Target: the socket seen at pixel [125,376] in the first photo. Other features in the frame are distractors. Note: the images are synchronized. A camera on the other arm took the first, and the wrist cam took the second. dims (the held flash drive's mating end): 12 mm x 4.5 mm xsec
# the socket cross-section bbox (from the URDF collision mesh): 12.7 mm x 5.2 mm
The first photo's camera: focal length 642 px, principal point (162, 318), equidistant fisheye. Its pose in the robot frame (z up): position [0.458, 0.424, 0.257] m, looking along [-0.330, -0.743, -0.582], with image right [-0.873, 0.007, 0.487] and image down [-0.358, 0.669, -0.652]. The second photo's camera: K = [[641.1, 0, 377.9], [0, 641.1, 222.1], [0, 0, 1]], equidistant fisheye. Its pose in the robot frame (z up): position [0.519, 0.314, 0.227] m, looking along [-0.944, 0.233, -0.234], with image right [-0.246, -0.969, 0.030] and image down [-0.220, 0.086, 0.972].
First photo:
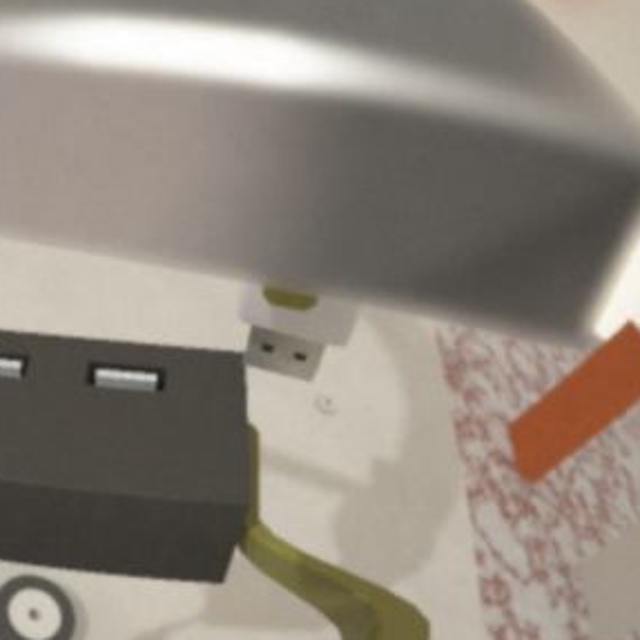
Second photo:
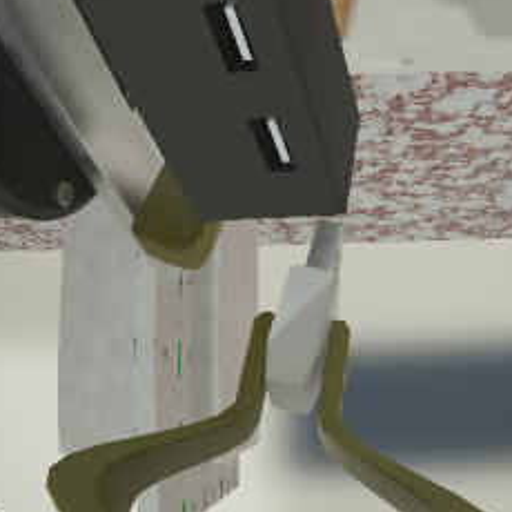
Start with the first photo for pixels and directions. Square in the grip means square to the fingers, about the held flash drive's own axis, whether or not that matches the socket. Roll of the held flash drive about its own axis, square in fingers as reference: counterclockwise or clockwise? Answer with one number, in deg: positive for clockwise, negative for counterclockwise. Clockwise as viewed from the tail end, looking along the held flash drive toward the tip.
0
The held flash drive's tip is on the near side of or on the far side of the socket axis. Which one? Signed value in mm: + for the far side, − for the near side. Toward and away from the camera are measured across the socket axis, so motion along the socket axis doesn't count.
6.8
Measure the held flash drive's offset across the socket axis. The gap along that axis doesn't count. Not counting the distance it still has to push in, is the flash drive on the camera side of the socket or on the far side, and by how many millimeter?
On the far side, 6.8 mm.
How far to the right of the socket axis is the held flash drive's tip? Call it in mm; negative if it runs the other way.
24.2
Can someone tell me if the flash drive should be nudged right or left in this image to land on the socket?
It should be nudged left.
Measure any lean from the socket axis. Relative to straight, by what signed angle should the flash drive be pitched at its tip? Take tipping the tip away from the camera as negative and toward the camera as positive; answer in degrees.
+6°
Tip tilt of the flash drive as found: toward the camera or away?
As found, the tip is tilted 6° away from the camera.
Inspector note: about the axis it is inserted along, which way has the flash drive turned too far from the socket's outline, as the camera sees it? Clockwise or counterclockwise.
clockwise
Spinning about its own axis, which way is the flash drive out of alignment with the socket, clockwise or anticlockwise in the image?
It's out clockwise.
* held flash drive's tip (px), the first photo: (279, 364)
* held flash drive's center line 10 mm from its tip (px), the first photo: (291, 323)
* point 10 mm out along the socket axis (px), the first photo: (127, 330)
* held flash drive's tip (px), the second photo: (330, 239)
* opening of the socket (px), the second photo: (273, 145)
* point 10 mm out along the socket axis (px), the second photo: (261, 190)
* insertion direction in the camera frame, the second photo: [0.08, -0.78, 0.62]
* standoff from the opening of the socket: 1.1 mm
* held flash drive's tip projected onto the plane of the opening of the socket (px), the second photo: (331, 234)
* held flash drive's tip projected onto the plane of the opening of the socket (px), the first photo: (278, 369)
